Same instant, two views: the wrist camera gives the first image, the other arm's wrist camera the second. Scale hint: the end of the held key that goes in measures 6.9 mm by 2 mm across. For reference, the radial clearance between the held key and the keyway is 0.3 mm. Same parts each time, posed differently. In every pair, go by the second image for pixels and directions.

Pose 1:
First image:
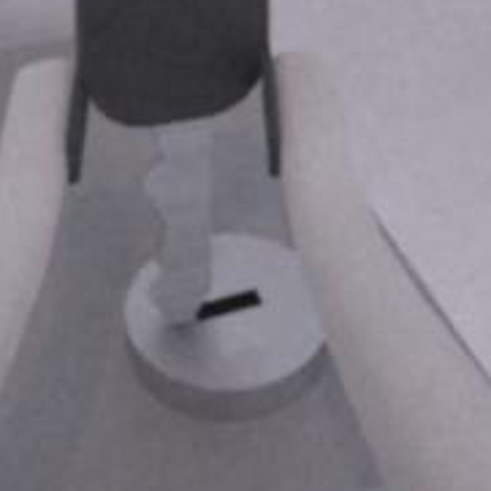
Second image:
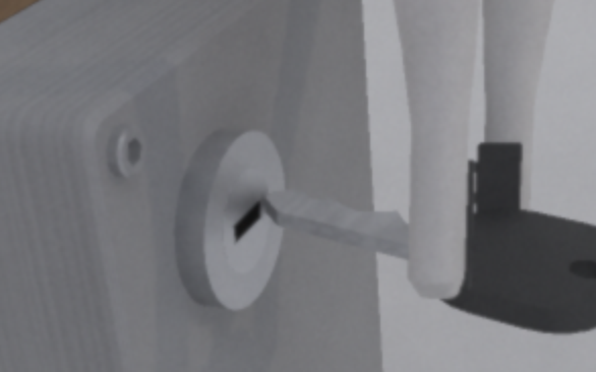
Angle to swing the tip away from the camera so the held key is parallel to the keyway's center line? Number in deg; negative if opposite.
0

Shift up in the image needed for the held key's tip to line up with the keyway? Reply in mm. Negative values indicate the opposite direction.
-3

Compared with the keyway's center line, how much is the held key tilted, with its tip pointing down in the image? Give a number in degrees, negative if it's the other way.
-8

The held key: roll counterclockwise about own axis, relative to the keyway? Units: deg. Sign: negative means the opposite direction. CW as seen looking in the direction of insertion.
-1
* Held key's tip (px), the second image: (269, 201)
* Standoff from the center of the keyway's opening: 0 mm

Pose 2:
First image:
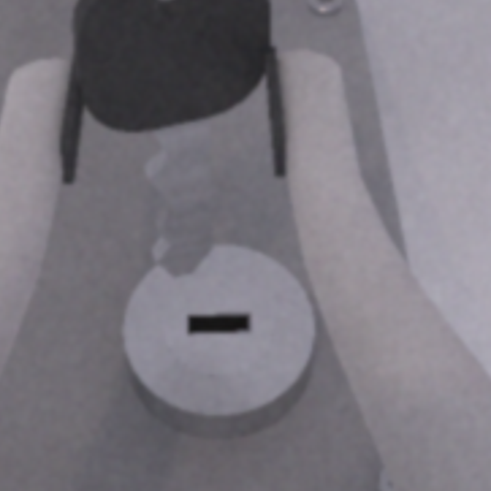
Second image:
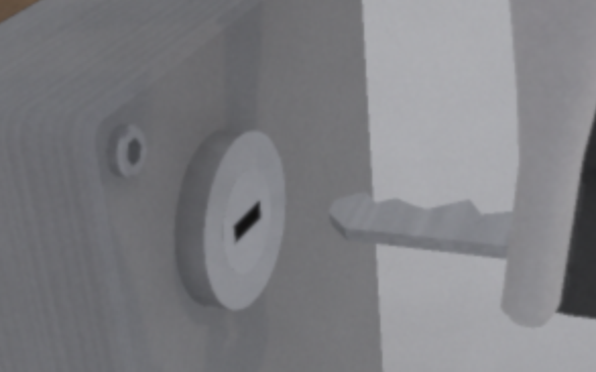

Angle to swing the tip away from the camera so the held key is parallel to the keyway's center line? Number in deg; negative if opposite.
-1

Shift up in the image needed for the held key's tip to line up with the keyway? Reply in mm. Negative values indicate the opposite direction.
-2

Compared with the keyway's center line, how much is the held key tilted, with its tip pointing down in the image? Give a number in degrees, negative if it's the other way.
-1

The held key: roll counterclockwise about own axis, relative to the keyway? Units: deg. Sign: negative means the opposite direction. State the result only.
15
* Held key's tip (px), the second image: (332, 212)
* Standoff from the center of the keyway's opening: 10 mm

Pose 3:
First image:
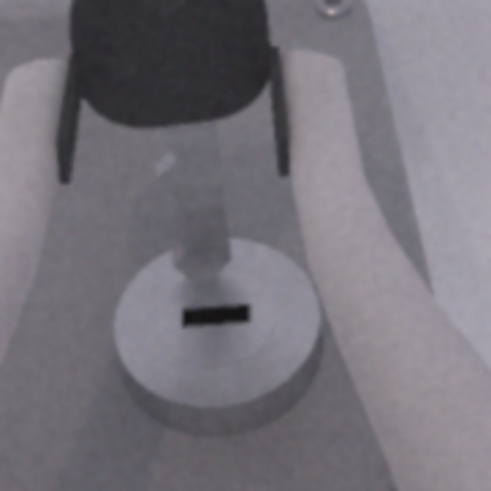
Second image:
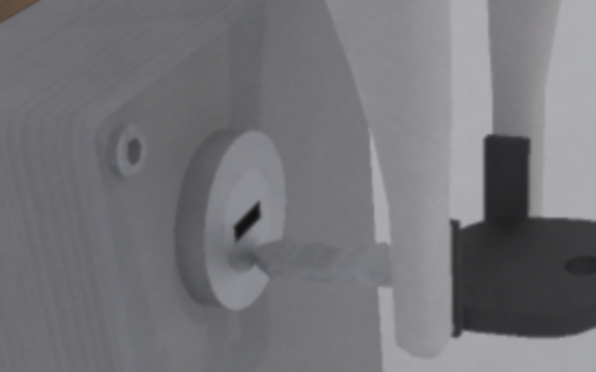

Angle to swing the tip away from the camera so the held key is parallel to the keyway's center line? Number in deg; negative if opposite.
-1

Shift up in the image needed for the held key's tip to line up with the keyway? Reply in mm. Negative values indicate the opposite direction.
4

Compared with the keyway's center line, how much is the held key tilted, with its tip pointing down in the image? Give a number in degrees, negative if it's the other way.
3

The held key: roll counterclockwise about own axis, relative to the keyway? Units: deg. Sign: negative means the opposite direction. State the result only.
3
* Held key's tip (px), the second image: (258, 255)
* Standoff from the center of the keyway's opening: 0 mm

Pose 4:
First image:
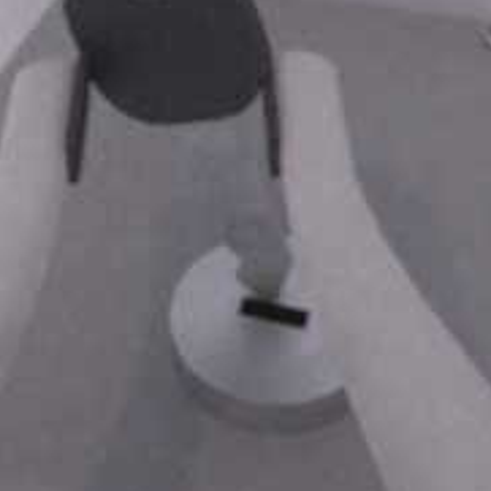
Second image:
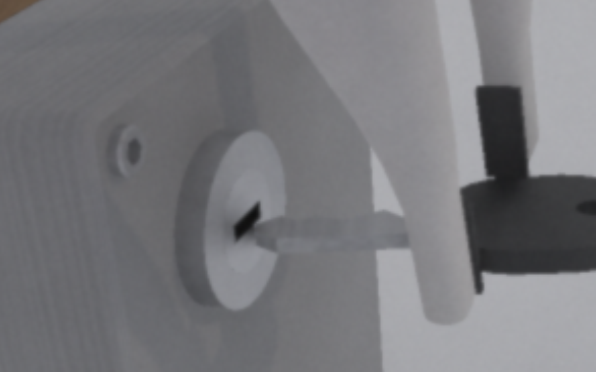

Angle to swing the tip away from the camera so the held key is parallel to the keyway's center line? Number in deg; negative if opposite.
17

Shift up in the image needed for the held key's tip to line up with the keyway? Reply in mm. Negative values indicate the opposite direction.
2

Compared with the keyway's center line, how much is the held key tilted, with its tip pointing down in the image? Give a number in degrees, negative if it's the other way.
9

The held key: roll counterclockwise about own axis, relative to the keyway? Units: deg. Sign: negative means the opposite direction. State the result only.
-1
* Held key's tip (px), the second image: (255, 234)
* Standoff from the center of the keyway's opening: 0 mm

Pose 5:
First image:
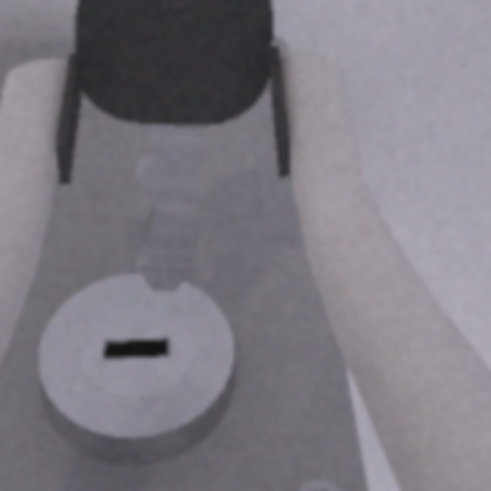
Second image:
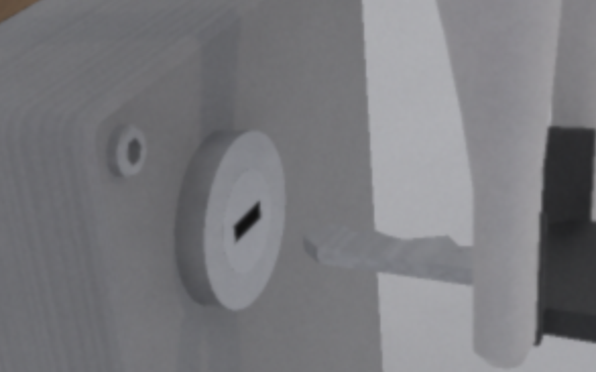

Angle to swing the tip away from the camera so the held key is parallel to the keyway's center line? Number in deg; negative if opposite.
-3

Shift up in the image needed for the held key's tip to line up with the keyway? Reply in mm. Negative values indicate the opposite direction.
1

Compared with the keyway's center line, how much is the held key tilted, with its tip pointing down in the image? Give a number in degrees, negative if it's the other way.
-1

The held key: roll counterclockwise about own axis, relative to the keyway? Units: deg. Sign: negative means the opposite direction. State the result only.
-2
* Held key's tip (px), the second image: (307, 239)
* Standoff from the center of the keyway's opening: 9 mm
